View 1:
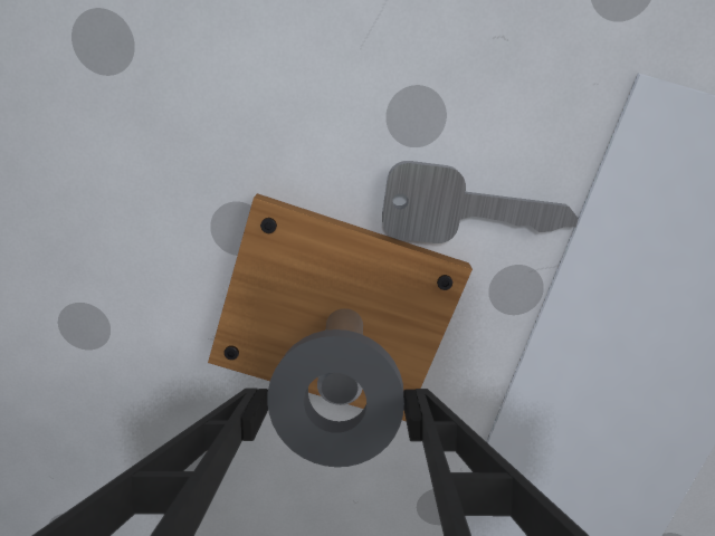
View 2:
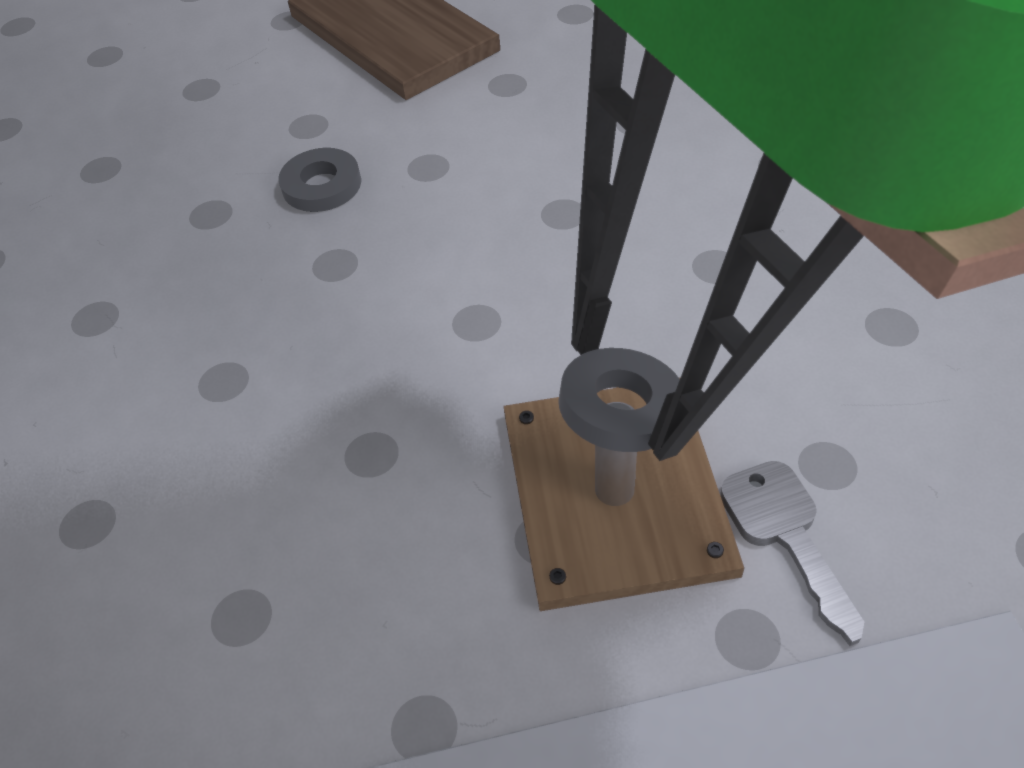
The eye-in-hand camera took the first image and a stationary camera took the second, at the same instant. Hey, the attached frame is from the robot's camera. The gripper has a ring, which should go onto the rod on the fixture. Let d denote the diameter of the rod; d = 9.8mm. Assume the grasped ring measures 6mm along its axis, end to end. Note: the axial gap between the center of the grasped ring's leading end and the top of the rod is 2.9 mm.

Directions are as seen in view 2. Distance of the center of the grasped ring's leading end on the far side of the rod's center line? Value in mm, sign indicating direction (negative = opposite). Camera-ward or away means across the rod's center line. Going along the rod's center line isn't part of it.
+0.5
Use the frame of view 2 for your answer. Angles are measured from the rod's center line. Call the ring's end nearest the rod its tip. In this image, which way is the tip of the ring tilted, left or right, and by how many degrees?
Left, 8 degrees
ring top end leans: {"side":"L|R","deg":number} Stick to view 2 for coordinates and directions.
{"side":"R","deg":8}
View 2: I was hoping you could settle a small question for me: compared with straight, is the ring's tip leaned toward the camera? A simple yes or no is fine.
Yes
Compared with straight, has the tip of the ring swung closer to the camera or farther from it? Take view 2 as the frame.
closer
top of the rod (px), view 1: (339, 388)
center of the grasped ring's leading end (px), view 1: (338, 392)
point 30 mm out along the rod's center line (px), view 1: (331, 487)
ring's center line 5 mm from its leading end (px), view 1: (335, 402)
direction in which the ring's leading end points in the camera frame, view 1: [0.08, -0.15, 0.99]
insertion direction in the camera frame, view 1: [0.01, -0.34, 0.94]
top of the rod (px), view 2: (617, 416)
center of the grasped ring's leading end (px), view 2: (619, 407)
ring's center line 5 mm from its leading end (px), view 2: (623, 391)
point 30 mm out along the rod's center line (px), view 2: (620, 327)
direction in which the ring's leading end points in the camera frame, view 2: [-0.08, 0.72, 0.69]
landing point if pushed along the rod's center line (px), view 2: (619, 414)
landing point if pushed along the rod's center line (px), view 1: (338, 385)
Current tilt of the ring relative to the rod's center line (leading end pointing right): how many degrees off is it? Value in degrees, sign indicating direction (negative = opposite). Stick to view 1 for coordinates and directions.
+4
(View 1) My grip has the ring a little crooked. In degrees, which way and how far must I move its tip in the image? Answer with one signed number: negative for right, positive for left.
4°
